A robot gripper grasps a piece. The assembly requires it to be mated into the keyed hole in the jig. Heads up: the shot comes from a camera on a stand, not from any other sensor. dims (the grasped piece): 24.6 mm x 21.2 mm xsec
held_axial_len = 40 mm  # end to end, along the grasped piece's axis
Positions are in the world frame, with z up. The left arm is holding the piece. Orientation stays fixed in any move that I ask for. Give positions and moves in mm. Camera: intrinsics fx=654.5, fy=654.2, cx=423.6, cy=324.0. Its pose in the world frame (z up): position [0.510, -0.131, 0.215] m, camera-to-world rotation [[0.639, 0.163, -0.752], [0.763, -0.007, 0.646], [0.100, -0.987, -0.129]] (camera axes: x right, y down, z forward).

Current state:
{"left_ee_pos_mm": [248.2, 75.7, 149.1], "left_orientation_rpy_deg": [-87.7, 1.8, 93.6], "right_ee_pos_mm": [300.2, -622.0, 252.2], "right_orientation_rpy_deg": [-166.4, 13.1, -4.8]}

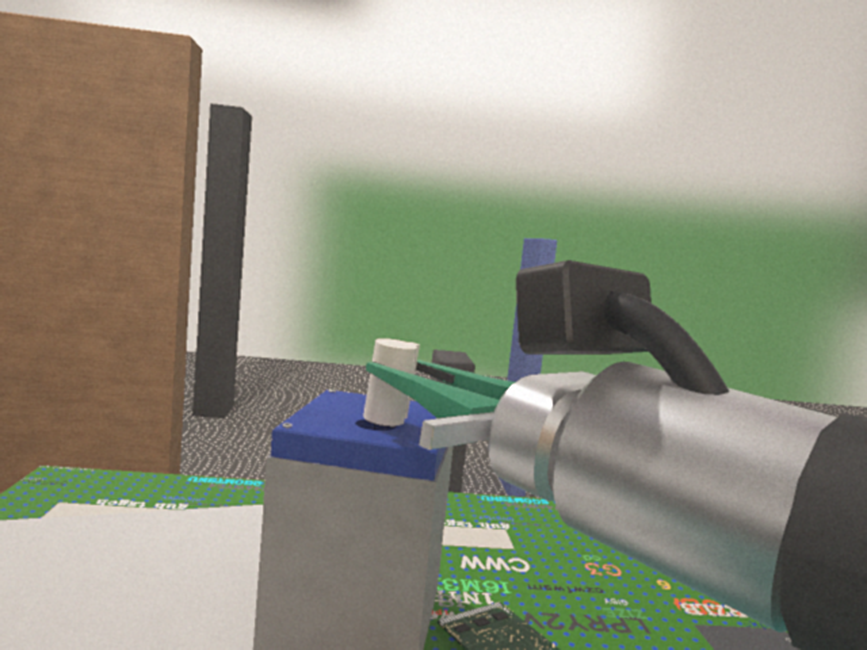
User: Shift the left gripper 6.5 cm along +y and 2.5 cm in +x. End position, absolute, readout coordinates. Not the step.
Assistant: [273.2, 140.7, 149.1]
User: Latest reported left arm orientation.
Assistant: [-87.7, 1.8, 93.6]
